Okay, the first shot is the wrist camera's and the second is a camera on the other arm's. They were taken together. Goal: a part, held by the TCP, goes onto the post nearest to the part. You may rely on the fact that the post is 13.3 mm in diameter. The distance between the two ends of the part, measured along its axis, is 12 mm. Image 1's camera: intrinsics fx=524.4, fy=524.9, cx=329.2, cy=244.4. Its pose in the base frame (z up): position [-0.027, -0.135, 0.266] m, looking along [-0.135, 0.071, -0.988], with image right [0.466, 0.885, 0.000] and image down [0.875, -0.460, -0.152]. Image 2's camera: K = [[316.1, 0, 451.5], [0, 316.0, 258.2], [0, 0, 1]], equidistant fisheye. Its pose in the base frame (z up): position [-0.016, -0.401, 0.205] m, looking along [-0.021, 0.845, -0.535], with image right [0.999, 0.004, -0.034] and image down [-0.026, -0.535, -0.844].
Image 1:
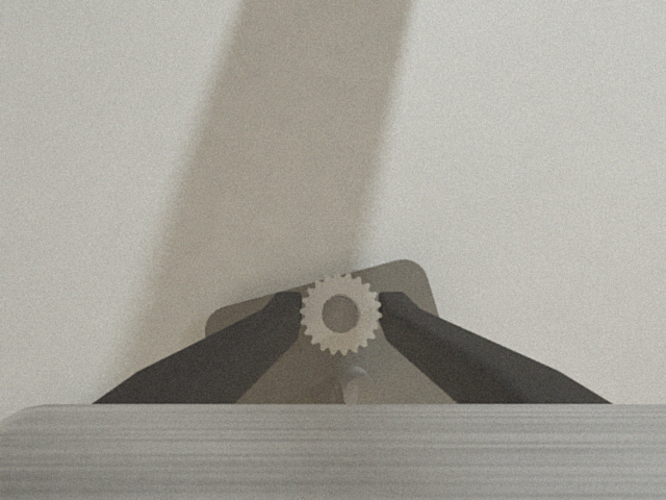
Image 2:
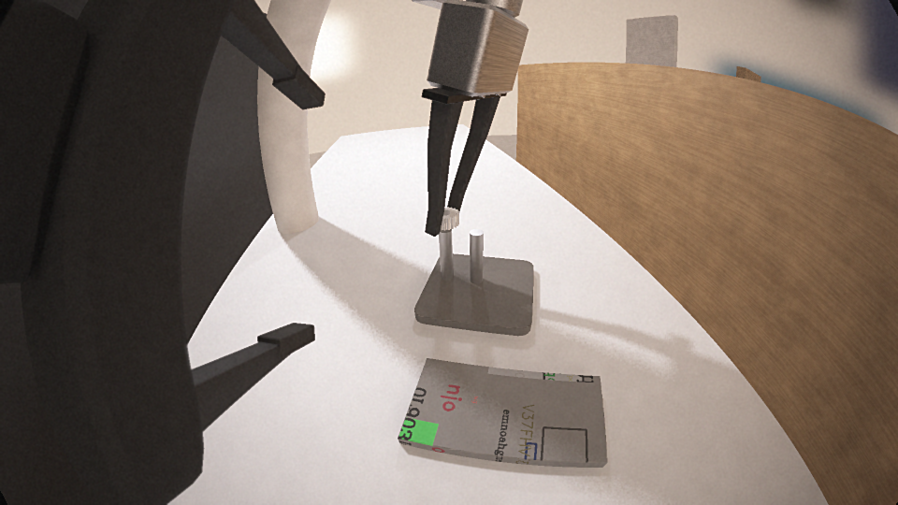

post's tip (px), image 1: [339, 314]
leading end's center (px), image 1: [340, 314]
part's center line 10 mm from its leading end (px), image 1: [340, 313]
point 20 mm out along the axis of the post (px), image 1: [340, 313]
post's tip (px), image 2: [445, 229]
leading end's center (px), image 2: [444, 223]
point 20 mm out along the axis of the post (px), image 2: [444, 210]
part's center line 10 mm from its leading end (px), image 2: [444, 214]
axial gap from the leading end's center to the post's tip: 0.0063 m
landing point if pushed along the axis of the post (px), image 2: [445, 229]
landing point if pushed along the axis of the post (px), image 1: [339, 314]
